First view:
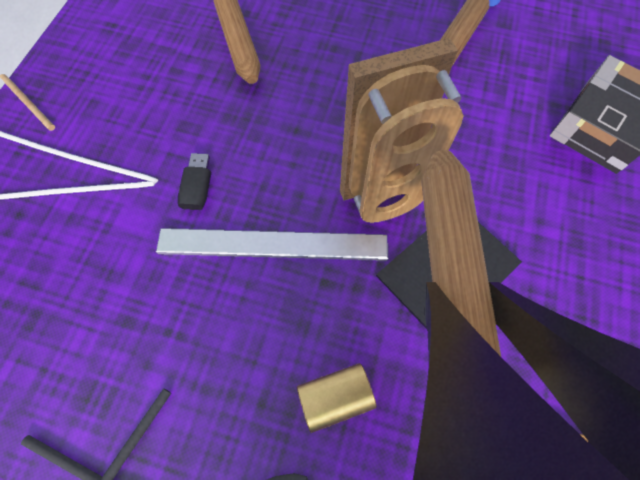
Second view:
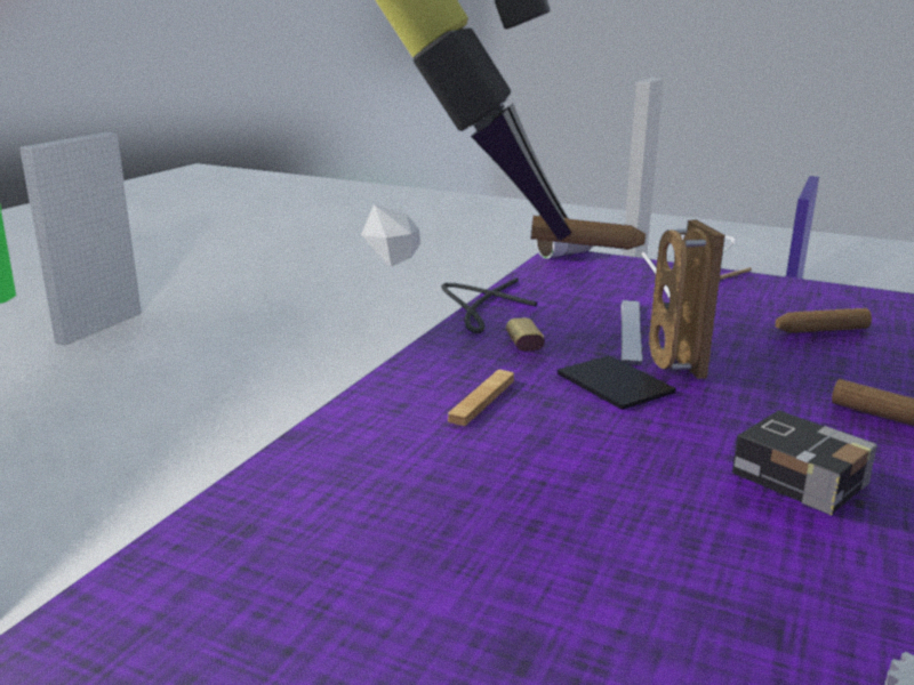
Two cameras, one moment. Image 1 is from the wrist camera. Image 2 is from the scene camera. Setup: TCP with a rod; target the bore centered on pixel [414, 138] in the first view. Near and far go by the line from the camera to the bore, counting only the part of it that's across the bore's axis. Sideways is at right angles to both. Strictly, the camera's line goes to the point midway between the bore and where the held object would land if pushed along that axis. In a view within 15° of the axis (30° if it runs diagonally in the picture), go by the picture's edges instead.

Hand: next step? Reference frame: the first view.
Swing the rod's tail end 15° right and 12° farther from the camera, pivoting on its leading end. Move the rod 6.8 mm left and 12.9 mm farther from the camera. Then guide it straight in.
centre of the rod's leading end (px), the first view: [441, 156]
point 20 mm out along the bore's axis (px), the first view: [432, 174]
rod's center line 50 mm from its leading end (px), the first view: [458, 269]
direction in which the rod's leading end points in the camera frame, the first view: [0.00, -0.90, 0.44]
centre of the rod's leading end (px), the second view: [645, 239]
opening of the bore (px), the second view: [667, 256]
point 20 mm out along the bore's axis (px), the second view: [643, 257]
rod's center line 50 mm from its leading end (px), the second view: [578, 232]
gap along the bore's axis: 20.0 mm
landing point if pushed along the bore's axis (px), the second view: [670, 238]
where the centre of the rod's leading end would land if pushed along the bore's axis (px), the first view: [422, 118]
